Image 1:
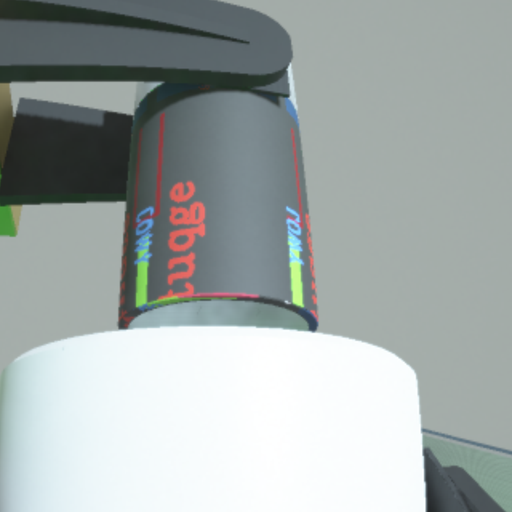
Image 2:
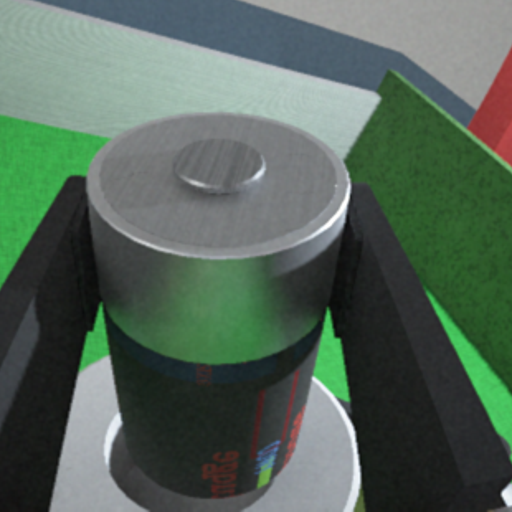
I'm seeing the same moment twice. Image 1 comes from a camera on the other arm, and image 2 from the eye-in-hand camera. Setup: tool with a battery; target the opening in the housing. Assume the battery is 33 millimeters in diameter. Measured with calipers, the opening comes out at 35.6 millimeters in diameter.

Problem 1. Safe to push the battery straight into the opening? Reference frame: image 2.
No. Shift the battery 3.2 mm left. Then guide it straight in.
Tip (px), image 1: [218, 333]
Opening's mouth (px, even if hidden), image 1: [214, 388]
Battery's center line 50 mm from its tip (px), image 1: [215, 101]
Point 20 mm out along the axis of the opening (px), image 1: [214, 277]
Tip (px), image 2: [210, 426]
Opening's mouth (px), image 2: [193, 446]
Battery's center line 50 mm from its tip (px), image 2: [216, 236]
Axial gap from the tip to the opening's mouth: 8.7 mm
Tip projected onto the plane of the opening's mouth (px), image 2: [210, 446]
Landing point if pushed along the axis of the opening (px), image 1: [218, 384]
